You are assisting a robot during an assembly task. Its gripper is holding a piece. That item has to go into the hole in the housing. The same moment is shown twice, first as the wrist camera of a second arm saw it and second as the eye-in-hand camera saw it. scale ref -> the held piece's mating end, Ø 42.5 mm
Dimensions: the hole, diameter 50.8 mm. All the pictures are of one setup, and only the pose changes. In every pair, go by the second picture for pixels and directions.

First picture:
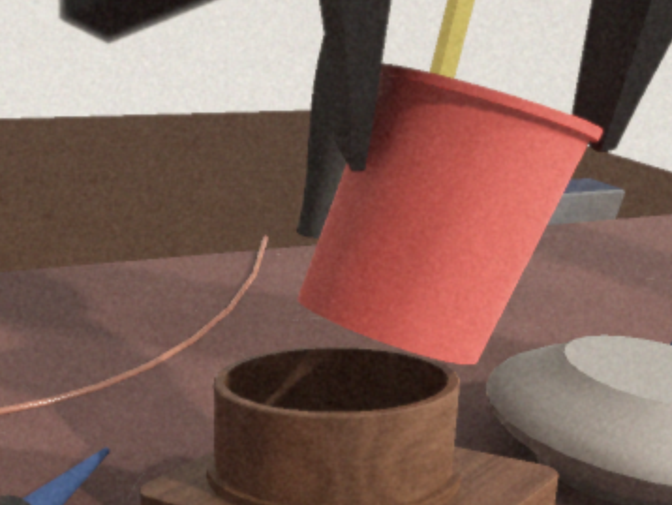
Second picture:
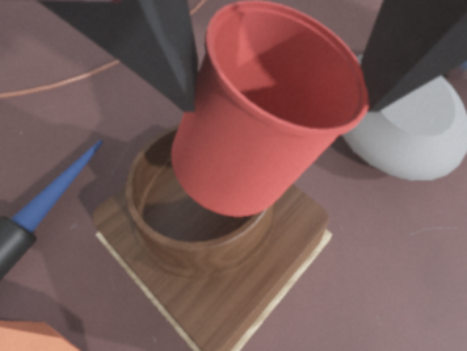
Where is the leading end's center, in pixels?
(231, 159)

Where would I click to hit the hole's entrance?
(201, 175)

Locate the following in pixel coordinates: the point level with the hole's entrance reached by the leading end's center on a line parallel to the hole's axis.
(232, 175)

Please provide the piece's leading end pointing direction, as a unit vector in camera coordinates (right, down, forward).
[-0.41, 0.61, 0.67]

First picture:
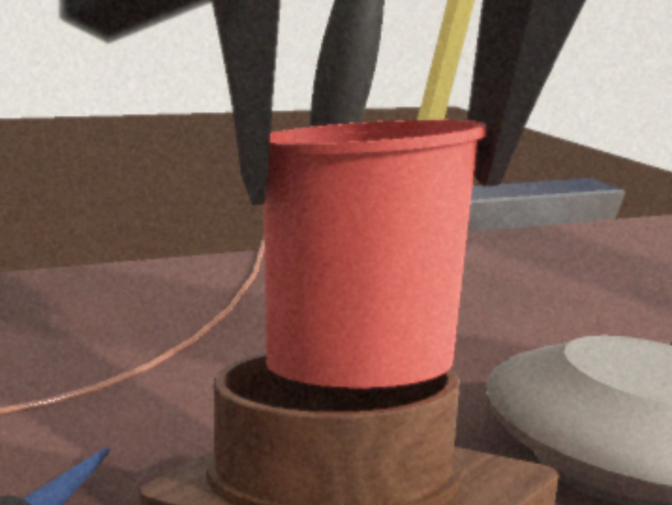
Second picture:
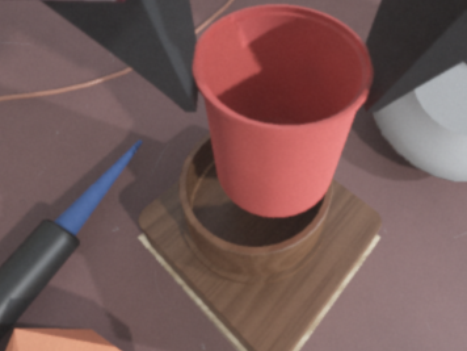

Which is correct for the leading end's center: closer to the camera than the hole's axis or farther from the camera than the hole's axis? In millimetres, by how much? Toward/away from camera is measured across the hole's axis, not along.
5.2 mm farther

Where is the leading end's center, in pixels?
(275, 162)

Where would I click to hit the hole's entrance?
(256, 177)

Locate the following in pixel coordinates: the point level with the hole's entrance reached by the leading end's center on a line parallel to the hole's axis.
(274, 165)

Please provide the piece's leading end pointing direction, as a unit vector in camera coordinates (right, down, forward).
[-0.06, 0.65, 0.76]
